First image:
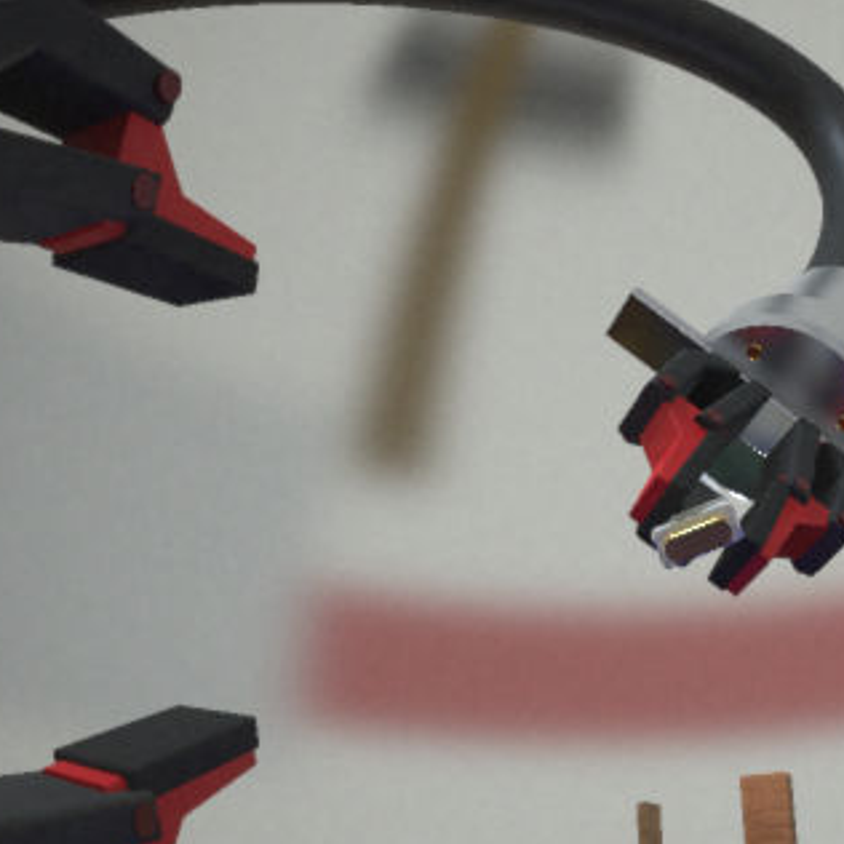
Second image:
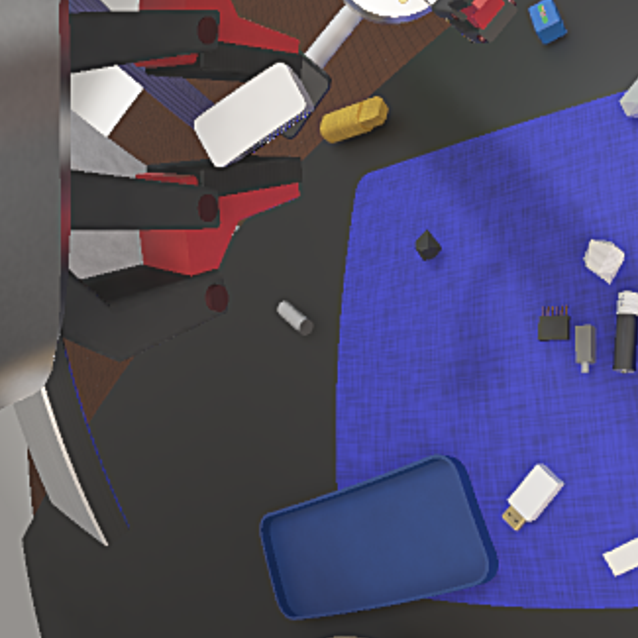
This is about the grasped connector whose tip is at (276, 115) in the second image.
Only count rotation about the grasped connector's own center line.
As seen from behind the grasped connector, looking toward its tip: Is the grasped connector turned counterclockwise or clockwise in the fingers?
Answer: Counterclockwise
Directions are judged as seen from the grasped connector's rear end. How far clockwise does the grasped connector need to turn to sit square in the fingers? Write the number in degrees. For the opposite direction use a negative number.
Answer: 31
